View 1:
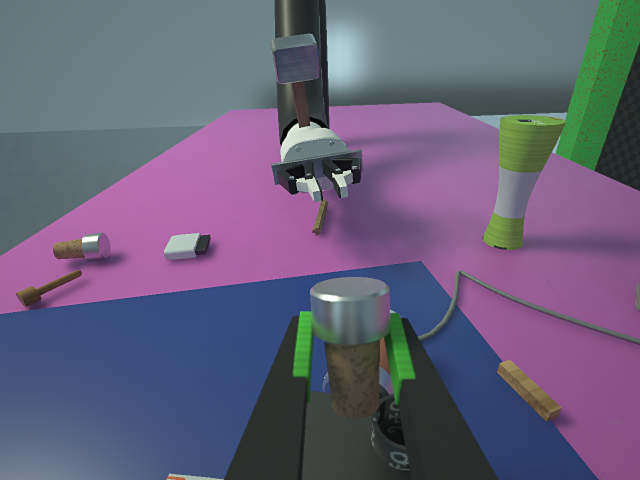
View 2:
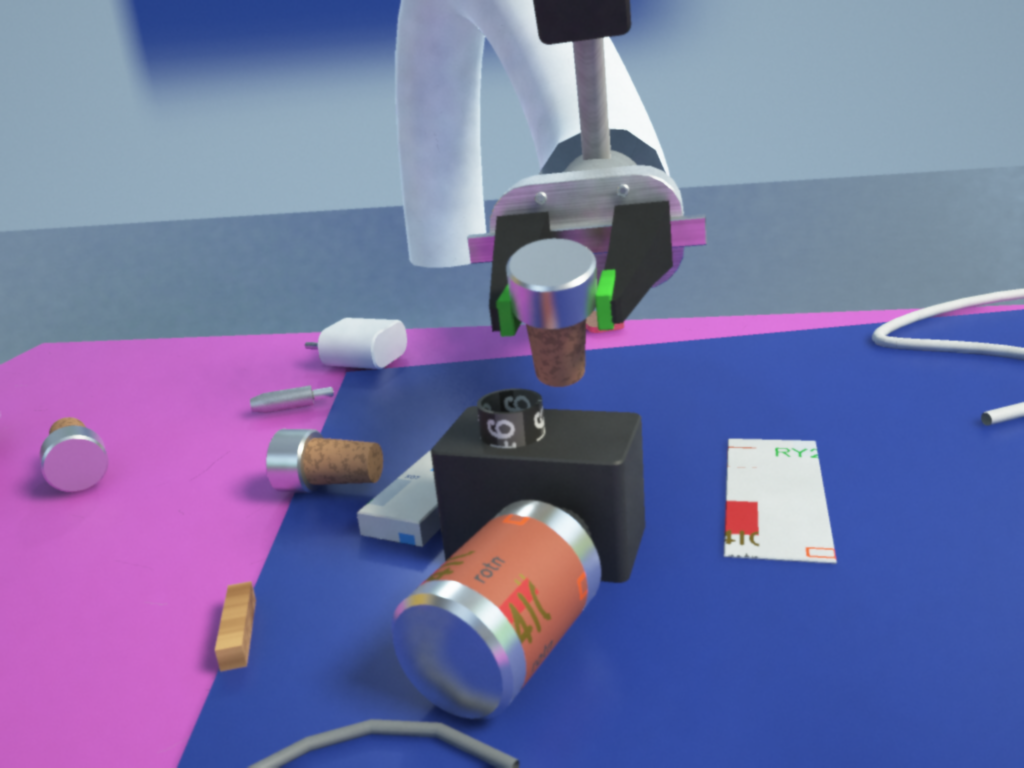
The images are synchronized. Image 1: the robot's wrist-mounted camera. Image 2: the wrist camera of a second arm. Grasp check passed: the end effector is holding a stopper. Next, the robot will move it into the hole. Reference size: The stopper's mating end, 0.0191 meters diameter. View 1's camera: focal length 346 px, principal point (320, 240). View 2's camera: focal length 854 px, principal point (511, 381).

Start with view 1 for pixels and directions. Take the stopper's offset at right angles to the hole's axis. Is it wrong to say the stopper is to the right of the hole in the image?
Yes
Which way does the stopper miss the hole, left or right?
left
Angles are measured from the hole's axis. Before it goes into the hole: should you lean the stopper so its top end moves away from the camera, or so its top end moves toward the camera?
toward
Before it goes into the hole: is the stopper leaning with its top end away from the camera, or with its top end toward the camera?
away
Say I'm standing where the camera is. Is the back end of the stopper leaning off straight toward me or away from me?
Away
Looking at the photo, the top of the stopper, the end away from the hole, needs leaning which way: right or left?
right
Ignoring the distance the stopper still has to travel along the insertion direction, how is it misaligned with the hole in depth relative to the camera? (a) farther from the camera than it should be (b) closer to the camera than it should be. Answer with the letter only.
b
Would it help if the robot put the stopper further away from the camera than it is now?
Yes
